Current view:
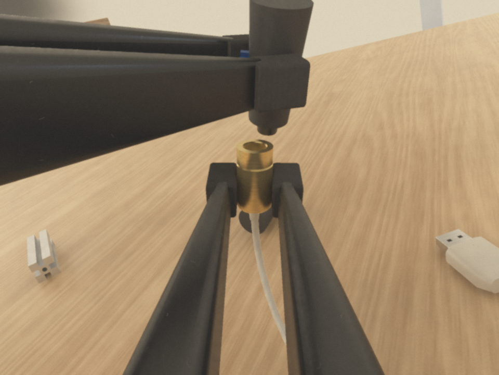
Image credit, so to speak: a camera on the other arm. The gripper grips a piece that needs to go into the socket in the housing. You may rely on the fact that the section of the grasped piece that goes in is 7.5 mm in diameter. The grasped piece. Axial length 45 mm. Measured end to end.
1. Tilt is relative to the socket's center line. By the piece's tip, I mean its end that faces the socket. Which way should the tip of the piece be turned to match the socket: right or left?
Right

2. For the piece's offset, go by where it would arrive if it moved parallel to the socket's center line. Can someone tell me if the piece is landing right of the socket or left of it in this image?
It's landing right of it.

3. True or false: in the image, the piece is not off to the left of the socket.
True

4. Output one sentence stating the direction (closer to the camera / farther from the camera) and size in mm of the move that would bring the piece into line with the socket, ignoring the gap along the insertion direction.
Move it 11.2 mm closer to the camera.

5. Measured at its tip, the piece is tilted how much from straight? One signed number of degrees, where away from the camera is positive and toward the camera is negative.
+11°

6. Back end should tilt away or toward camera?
away
